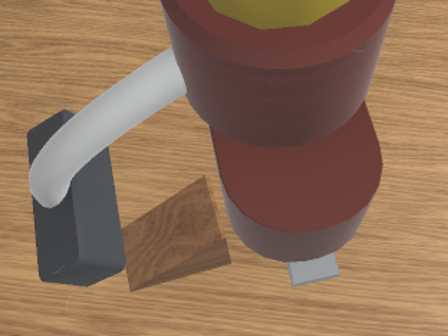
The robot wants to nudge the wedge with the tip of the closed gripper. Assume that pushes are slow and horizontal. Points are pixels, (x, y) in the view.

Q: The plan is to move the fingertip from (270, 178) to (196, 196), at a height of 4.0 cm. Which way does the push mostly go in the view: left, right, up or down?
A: left

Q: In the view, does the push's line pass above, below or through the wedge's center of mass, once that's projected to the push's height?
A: Above it

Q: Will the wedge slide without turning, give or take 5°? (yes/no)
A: no
